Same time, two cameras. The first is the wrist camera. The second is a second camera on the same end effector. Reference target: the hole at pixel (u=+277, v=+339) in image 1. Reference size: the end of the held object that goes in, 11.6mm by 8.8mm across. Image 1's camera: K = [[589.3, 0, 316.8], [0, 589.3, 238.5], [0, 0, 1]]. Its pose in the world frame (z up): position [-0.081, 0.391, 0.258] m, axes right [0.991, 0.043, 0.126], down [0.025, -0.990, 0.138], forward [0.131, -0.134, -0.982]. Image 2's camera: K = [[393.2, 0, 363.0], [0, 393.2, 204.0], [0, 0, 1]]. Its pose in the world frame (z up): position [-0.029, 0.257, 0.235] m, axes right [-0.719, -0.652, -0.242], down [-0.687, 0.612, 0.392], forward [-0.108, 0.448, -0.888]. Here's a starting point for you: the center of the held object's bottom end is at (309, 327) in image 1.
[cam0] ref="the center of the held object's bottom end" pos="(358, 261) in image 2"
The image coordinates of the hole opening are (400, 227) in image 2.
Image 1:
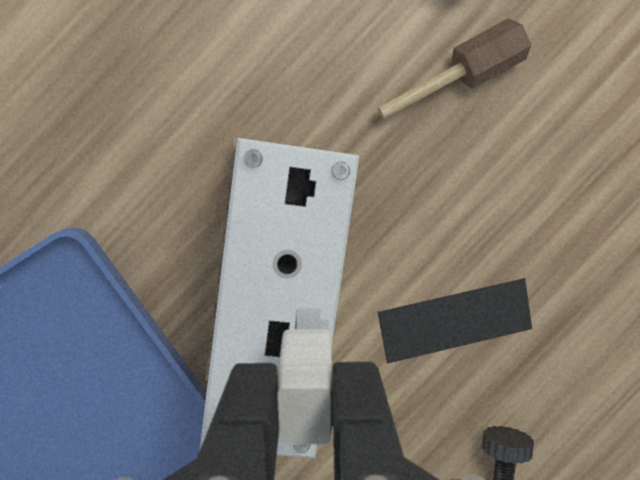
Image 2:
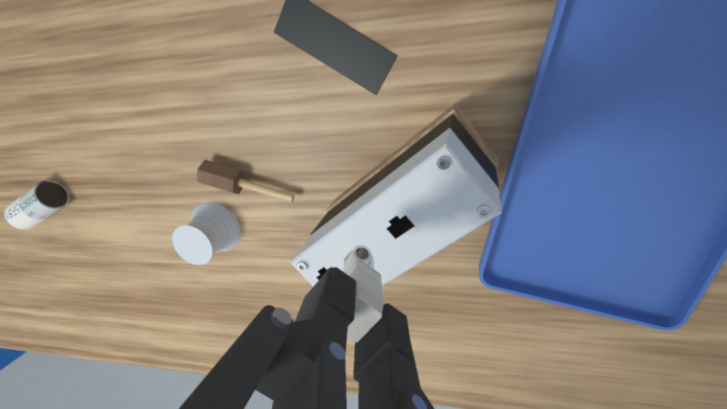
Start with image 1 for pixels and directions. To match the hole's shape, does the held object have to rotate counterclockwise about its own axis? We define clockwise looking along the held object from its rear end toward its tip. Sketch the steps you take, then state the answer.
Across its tip, its midline runs from (293, 327) to (324, 326)
Matched to the hole, that would run from (293, 324) to (324, 329)
So it's rolled about 10° counterclockwise
Answer: No
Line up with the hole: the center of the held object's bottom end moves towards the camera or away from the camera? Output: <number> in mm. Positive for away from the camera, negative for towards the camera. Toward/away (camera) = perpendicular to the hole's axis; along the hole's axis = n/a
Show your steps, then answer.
Image 1: tip at (309, 327), hole at (277, 339)
Image 2: tip at (358, 261), hole at (400, 227)
Let g be the gap along the axis, d the offset away from image 1's camera, and s the offset to the right in image 1
s ≈ 10.0 mm
In image 1 it looks -1.4 mm out along the axis: 0.31 g + 0.95 d - 0.08 s = -1.4
In image 2 it looks 19.0 mm out along the axis: 0.47 g - 0.87 d - 0.15 s = 19.0
Solving: g = 26.5 mm, d = -9.3 mm
Answer: 9.3
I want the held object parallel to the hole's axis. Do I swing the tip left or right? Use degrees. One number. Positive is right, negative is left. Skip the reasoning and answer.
-10
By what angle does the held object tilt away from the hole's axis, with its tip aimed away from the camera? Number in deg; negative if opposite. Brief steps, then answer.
If it were straight, the held object would be seen about 18° from end-on
It's seen about 28° from end-on
Its rear end leans 28 - 18 = 10° away from the camera, so its tip points towards the camera
Answer: -10
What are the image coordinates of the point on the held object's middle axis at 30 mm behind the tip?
(306, 390)
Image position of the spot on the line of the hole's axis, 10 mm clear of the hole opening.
(279, 349)
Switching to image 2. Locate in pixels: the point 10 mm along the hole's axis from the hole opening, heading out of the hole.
(396, 237)
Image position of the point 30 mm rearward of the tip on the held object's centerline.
(356, 303)
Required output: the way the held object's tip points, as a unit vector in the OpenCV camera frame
[0.01, -0.34, 0.94]
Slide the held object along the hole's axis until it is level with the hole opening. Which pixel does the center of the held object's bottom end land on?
(372, 232)
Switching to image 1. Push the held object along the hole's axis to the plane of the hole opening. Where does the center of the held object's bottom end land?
(299, 303)
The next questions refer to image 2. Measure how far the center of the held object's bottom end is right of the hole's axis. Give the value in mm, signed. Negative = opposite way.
-10.9
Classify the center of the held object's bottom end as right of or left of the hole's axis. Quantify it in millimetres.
Left, 10.9 mm
